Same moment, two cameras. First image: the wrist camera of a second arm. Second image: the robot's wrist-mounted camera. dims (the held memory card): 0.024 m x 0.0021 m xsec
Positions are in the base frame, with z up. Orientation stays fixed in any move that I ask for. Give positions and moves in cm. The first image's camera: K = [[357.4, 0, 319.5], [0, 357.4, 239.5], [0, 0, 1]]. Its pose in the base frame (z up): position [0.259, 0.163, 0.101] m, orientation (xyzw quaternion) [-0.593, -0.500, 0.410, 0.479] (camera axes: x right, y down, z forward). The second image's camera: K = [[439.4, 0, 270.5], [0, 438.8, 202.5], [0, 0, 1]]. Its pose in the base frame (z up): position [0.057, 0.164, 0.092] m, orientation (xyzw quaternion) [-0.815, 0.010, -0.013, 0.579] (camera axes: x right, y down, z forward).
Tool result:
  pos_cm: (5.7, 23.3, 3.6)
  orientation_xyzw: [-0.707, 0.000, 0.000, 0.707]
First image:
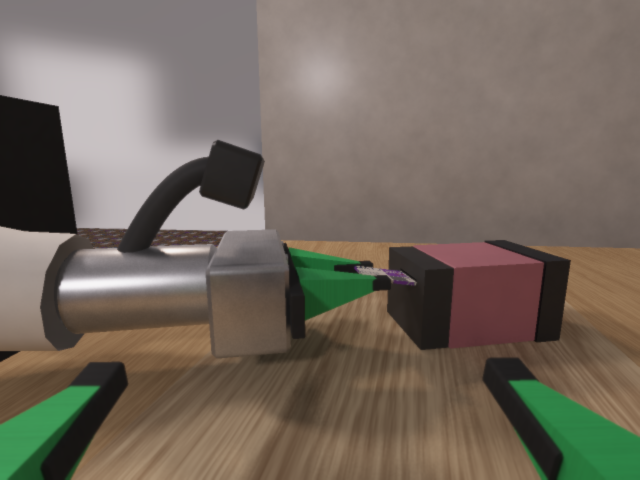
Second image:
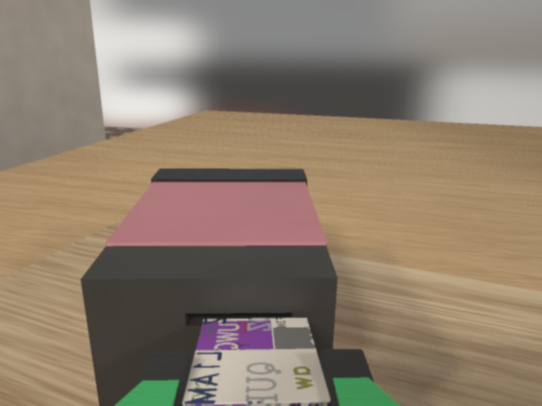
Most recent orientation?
[-0.707, 0.000, 0.000, 0.707]
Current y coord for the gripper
23.3 cm
